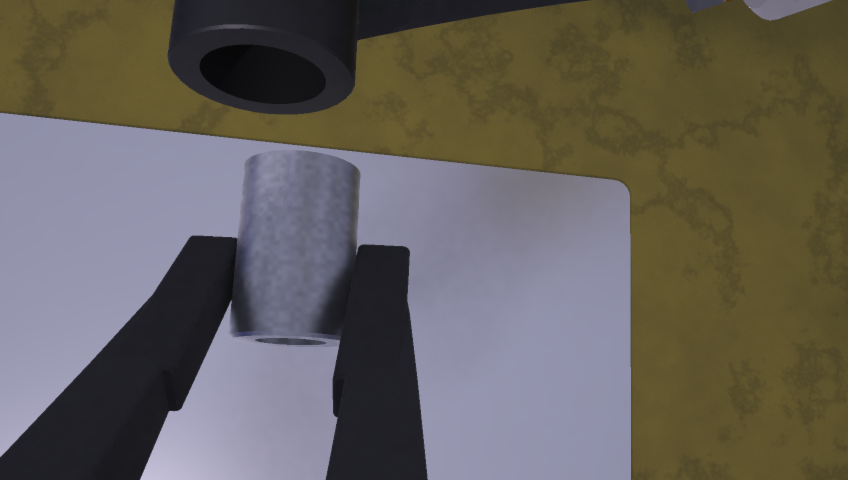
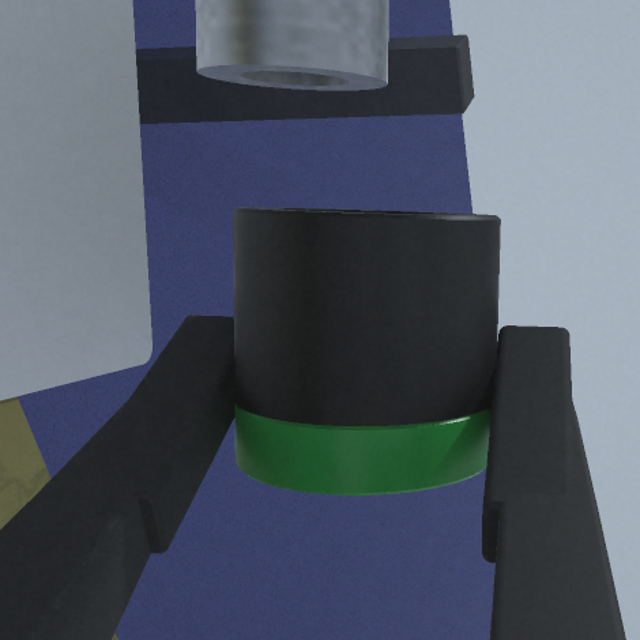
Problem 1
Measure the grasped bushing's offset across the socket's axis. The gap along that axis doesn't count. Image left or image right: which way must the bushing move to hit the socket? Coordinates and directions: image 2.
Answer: Image right
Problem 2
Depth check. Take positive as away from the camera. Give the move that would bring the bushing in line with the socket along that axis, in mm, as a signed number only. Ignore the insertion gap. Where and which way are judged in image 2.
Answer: +5
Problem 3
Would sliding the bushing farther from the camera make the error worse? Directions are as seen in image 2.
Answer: No
